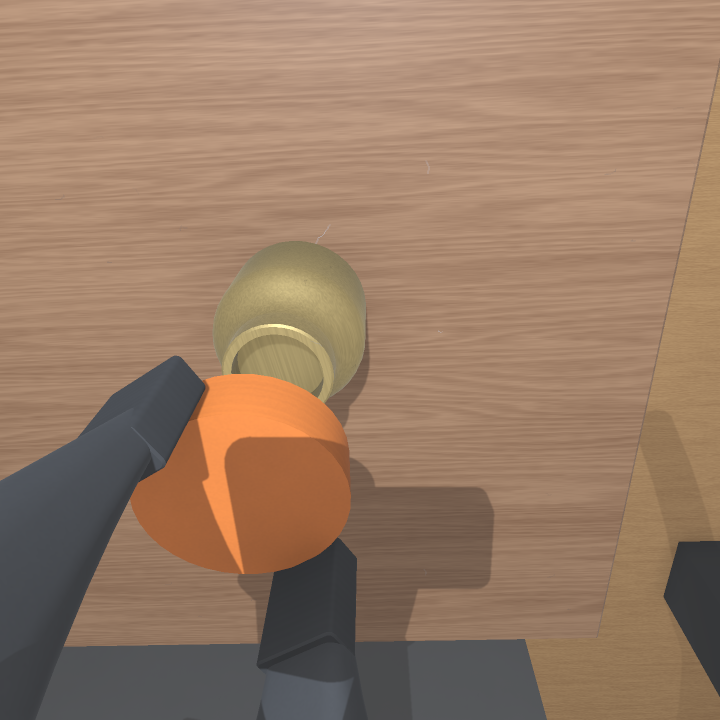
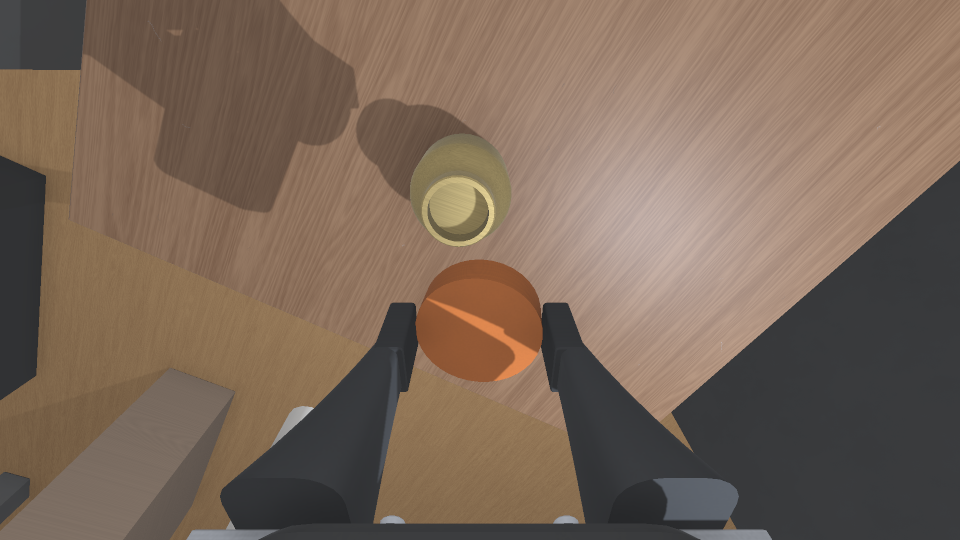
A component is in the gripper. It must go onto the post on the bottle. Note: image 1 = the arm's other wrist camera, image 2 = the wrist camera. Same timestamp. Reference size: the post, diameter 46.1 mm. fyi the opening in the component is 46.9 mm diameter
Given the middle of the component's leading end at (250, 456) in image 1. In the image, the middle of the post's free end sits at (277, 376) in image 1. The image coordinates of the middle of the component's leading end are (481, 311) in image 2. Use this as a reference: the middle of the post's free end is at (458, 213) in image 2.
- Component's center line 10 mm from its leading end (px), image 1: (245, 483)
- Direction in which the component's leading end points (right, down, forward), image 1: [-0.04, -0.52, 0.85]
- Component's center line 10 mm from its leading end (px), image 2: (479, 324)
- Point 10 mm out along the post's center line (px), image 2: (457, 218)
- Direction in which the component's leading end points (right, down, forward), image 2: [0.09, -0.47, 0.88]
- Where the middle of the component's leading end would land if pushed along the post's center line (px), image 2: (481, 238)
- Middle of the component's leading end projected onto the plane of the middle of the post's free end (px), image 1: (290, 329)
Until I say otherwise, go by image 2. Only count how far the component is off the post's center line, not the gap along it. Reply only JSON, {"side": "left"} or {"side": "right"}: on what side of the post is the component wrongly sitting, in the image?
{"side": "right"}
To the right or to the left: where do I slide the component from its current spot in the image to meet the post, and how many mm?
To the left, 15.2 mm
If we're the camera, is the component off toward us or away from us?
away from us
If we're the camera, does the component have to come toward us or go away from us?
toward us
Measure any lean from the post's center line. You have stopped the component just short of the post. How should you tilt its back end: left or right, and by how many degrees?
Right, 5°
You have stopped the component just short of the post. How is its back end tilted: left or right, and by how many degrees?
Left, 5°
